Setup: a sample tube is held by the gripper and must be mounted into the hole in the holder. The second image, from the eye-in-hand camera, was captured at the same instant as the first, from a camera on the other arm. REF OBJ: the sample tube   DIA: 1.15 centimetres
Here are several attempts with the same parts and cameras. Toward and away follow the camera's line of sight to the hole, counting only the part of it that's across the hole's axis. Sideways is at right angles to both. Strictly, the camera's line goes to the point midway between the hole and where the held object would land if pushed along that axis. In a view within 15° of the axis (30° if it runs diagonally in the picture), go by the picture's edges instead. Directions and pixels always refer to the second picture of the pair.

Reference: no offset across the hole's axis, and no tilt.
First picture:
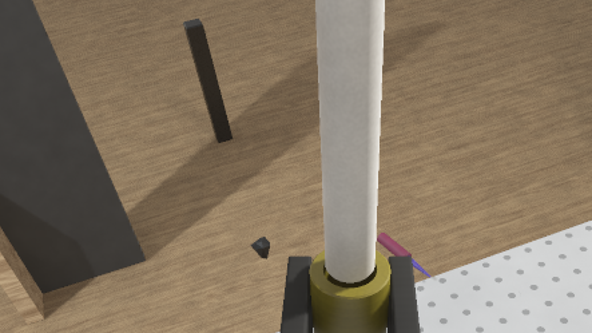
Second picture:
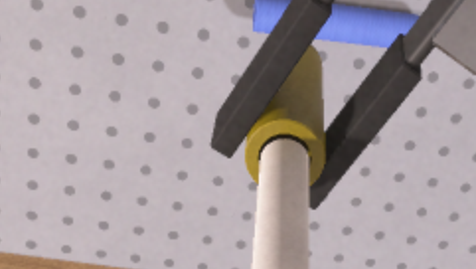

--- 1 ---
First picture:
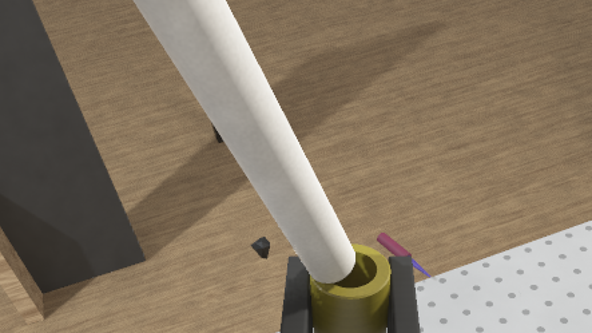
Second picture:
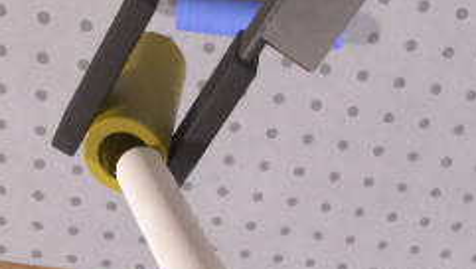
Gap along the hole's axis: 2 mm

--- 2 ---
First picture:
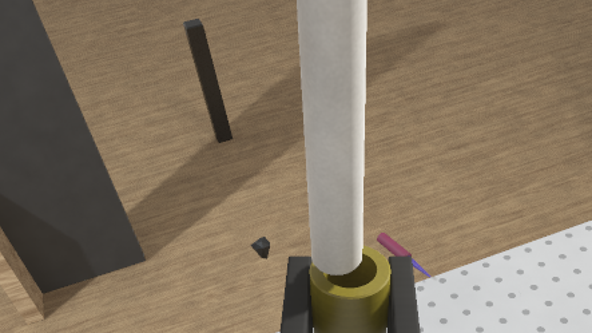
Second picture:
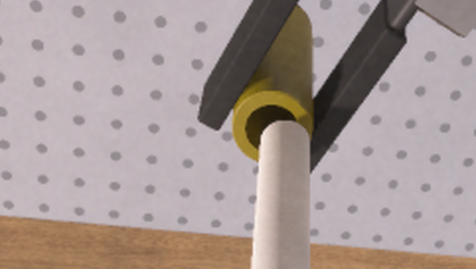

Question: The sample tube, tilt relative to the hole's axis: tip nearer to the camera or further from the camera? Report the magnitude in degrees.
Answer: 0°
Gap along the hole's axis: 4 mm

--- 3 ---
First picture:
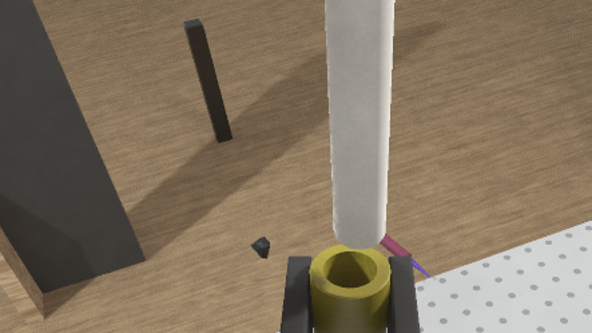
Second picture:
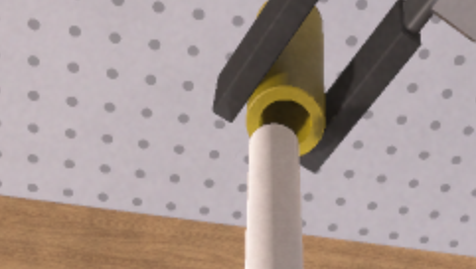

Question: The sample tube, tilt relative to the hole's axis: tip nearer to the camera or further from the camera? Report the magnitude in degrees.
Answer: Further, 1°
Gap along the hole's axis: 10 mm
